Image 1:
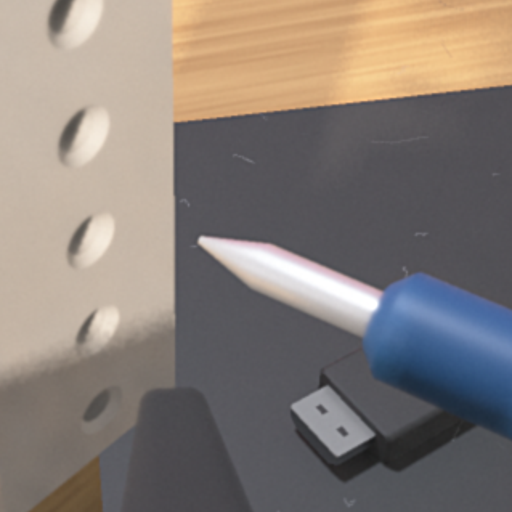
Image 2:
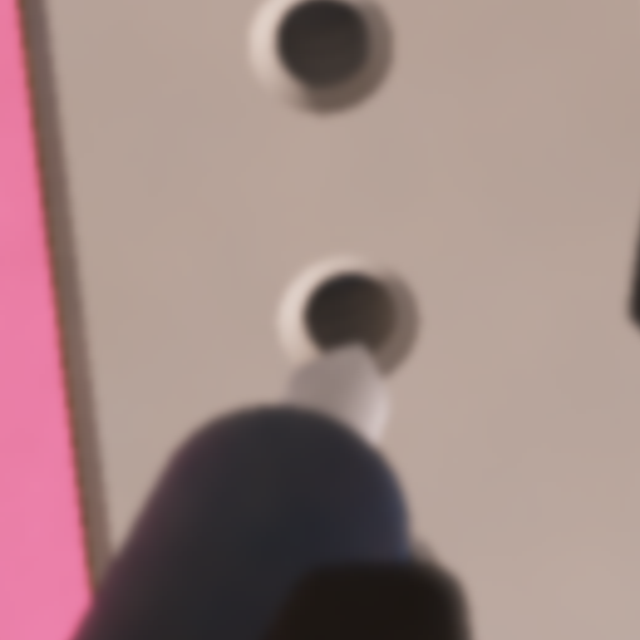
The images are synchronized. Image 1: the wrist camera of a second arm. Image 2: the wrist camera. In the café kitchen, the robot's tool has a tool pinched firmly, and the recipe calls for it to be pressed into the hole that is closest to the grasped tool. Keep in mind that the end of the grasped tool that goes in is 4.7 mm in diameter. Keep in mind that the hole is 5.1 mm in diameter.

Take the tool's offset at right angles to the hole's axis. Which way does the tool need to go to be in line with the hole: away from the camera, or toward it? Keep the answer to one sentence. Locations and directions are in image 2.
It needs to go away from the camera.
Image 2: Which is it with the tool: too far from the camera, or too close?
Too close to the camera, 4.0 mm.
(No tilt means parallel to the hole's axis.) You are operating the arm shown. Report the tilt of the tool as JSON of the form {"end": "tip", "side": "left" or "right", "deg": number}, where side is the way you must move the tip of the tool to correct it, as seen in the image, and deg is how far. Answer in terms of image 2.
{"end": "tip", "side": "left", "deg": 11.3}
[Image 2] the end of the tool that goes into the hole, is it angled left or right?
right
